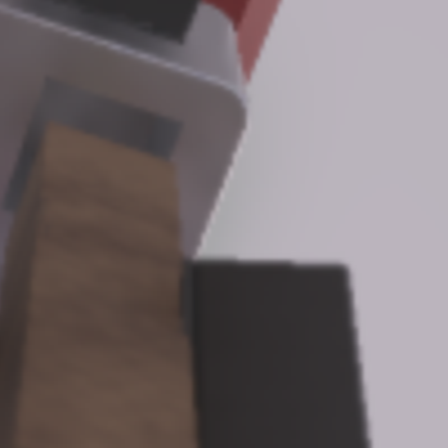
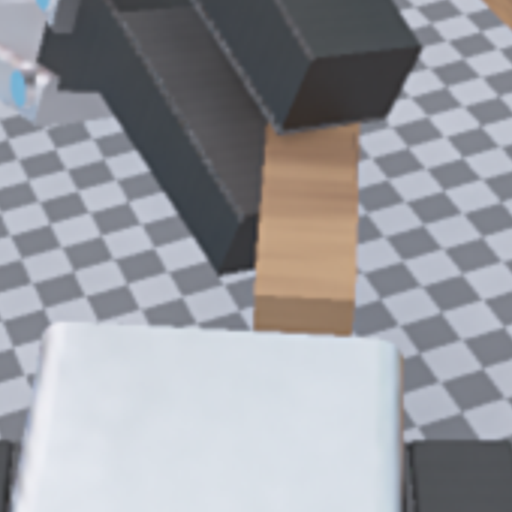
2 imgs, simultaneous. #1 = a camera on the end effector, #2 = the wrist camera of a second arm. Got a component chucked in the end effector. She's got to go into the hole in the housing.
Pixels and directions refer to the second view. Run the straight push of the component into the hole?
Yes. It's lined up and straight, so push it straight in.

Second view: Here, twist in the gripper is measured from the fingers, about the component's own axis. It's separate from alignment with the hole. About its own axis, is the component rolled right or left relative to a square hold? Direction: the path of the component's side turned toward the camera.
left

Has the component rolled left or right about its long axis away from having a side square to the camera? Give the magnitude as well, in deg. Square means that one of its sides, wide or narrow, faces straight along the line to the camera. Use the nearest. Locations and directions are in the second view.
right, 1°
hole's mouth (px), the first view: [91, 166]
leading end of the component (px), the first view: [90, 202]
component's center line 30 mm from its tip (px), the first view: [83, 373]
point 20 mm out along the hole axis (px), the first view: [90, 262]
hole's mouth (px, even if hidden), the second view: [294, 406]
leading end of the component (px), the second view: [302, 332]
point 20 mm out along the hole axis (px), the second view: [303, 248]
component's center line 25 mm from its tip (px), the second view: [311, 153]
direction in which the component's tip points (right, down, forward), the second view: [-0.07, 0.82, -0.56]
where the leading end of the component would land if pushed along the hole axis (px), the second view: [298, 407]
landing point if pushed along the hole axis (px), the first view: [91, 161]
